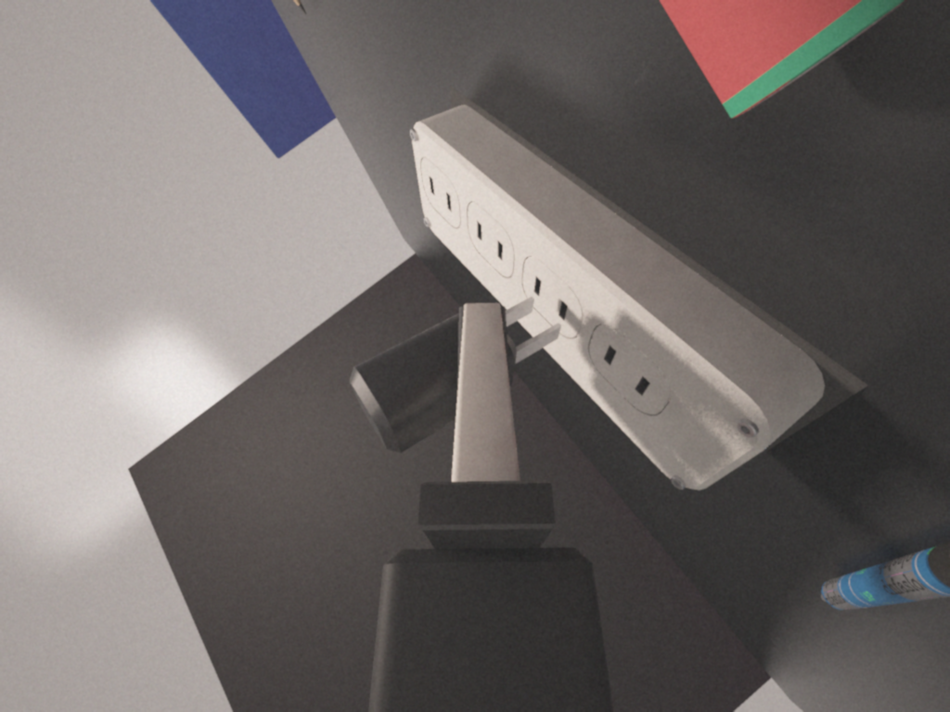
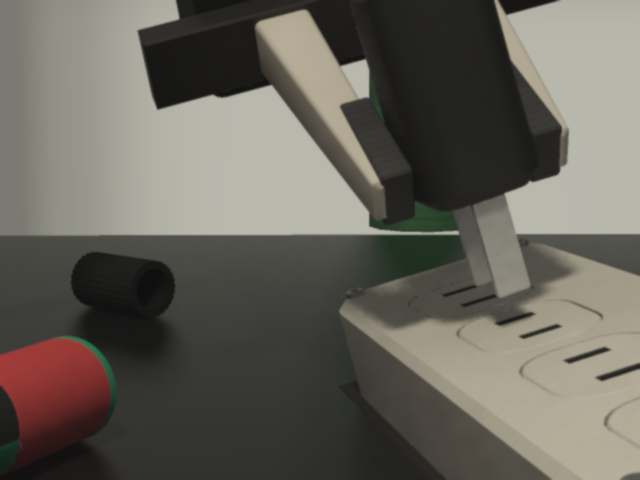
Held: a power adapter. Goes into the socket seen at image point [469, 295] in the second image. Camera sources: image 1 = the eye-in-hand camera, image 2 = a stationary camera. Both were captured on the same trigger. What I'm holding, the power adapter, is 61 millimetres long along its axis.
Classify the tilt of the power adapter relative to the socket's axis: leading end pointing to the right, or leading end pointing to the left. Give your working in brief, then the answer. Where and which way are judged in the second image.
Leading end at [502, 287]
50 mm back along its center line: [427, 27]
If it were straight, that would be at [438, 23]
The difference has a component of 11.6 px to the left
At about 5.61 px/mm, that's 11.6 / 5.61 = 2.1 mm
Its rear end leans asin(2.1 / 50) = 2° that way, so its leading end points to the right
So: right
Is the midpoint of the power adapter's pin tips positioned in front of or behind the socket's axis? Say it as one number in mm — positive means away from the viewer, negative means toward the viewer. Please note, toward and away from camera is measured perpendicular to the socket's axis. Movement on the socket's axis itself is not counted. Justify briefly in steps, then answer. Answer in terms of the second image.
The second image: leading end at [502, 287], socket at [469, 295]
The first image: leading end at [545, 316], socket at [625, 370]
Let g be the gap along the axis, d the offset away from the second image's camera, and s the offset to the right in the second image
s ≈ 6.6 mm
In the second image it looks 0.2 mm out along the axis: 0.97 g + 0.24 d = 0.2
In the first image it looks -27.1 mm across the axis (down is positive): 1.0 d - 0.02 s = -27.1
Solving: g = 6.9 mm, d = -27.0 mm
So: -27.0
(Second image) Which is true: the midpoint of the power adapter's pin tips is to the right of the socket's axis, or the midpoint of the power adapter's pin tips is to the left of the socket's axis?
right
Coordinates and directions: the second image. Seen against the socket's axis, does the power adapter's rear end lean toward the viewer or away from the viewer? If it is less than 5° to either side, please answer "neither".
neither
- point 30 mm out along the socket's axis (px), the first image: [544, 426]
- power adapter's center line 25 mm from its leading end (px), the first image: [479, 353]
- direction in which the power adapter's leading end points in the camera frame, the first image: [0.83, -0.46, 0.32]
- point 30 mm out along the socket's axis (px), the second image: [435, 156]
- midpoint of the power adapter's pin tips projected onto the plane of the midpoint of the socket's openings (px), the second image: [510, 321]
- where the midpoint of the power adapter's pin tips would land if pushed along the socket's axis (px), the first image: [562, 306]
